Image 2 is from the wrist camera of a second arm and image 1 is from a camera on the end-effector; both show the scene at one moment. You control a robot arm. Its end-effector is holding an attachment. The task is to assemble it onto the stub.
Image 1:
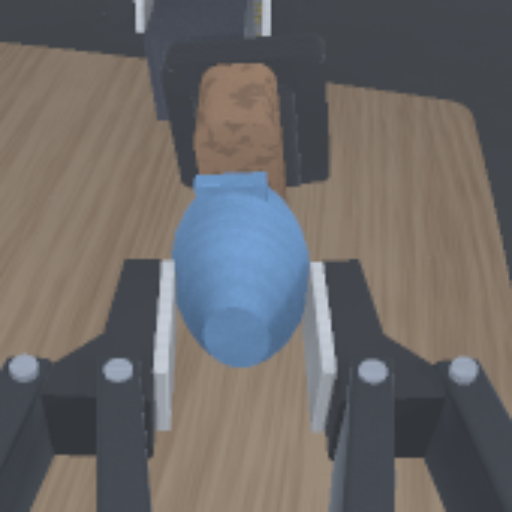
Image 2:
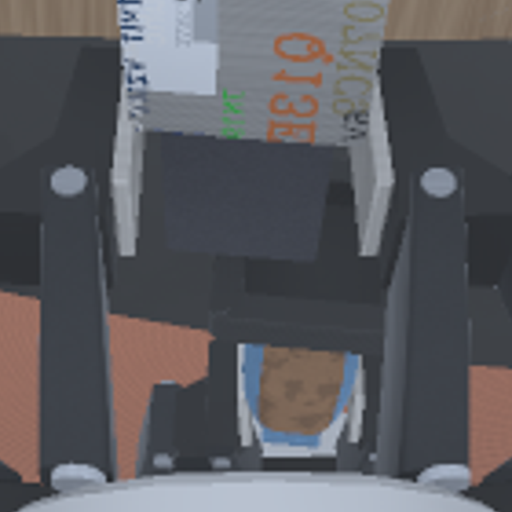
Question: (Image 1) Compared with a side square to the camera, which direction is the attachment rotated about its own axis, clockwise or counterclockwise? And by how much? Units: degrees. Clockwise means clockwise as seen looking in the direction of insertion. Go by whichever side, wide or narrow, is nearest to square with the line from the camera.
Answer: Counterclockwise, 8°
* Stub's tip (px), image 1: (198, 78)
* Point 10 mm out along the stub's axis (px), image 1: (195, 101)
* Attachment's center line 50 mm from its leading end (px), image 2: (302, 348)

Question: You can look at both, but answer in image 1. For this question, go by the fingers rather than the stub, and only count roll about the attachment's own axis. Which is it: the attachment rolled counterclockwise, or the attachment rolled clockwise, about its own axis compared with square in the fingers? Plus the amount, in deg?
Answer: Counterclockwise, 7°
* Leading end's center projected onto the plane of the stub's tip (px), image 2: (325, 203)
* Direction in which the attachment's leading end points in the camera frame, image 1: [0.15, -0.65, 0.75]

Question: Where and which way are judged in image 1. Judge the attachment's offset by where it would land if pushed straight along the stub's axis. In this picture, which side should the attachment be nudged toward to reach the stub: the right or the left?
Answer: It should be nudged toward the left.

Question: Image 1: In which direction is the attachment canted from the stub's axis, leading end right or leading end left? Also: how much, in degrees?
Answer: Left, 1°
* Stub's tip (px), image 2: (247, 196)
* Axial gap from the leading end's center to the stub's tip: 11.3 mm
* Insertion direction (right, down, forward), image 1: [0.17, -0.62, 0.77]
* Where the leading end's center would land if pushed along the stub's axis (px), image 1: (252, 76)
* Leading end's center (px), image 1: (250, 101)
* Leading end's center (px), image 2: (319, 237)
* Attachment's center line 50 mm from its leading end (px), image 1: (242, 253)

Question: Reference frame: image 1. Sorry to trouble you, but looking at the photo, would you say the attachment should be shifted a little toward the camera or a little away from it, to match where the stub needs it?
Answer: away

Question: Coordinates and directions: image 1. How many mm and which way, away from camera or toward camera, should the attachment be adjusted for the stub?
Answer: 2.9 mm away from the camera.

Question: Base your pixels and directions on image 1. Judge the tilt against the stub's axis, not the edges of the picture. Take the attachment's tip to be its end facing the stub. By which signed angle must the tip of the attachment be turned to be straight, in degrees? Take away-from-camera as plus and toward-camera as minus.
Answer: +2°

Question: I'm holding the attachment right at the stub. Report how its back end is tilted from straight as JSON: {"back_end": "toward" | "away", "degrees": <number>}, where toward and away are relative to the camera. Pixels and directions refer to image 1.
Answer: {"back_end": "away", "degrees": 2}
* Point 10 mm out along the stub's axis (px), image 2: (245, 226)
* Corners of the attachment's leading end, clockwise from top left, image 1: (163, 43), (322, 31), (329, 155), (186, 162)
